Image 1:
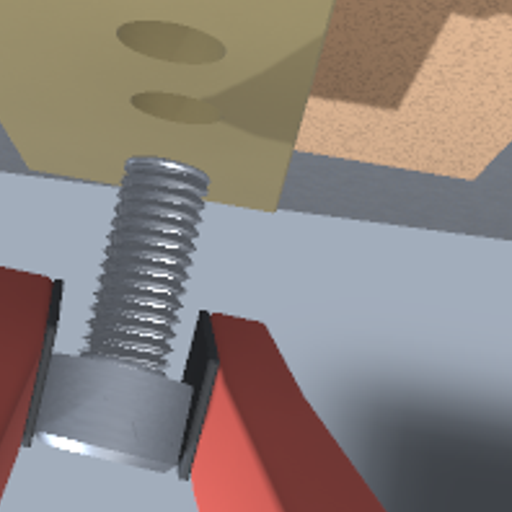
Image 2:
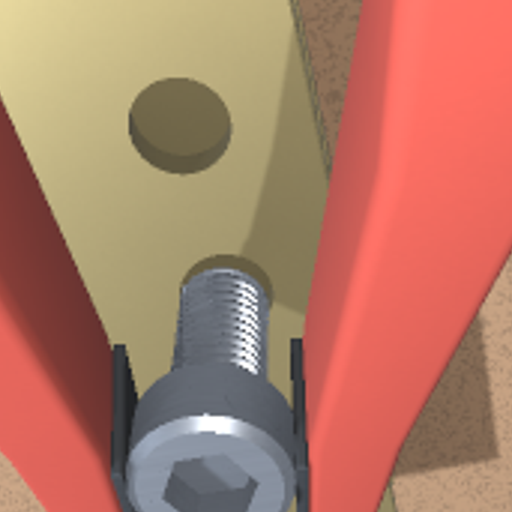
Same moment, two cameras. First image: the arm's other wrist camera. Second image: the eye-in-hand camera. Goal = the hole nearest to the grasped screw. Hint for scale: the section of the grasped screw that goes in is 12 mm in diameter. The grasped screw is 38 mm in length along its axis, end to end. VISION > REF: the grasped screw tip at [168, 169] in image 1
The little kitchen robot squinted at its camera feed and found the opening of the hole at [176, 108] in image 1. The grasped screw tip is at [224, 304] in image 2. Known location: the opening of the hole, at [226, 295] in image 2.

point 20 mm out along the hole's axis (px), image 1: [149, 248]
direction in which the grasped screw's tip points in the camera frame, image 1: [0.23, -0.94, 0.23]
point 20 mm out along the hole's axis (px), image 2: [225, 378]
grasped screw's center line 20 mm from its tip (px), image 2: [217, 394]
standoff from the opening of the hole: 9.9 mm
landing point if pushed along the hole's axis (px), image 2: [225, 266]
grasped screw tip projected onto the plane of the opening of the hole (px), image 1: [182, 99]
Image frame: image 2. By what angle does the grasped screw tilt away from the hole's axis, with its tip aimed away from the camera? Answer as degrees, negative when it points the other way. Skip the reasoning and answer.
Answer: 0
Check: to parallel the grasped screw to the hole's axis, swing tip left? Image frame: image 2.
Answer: yes
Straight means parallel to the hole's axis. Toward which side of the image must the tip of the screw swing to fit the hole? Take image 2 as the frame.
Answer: Left
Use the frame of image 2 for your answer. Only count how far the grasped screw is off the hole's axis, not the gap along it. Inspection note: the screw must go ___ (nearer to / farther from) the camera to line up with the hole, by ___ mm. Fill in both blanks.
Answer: Farther from, 4.6 mm
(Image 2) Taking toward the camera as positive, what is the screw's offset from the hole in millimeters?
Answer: 4.6 mm
